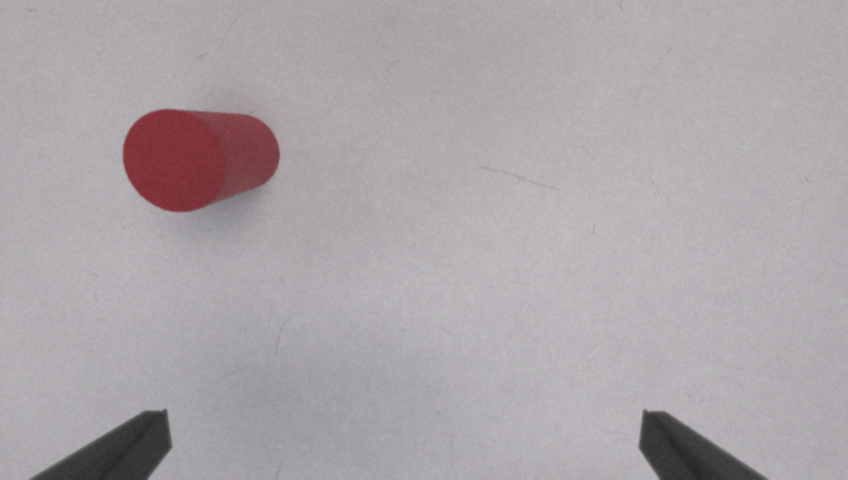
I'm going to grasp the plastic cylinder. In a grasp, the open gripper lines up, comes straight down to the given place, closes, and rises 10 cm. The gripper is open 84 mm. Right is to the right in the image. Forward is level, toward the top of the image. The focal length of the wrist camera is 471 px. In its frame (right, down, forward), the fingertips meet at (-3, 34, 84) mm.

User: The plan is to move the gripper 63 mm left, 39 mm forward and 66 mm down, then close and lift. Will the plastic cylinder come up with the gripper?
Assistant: Yes.
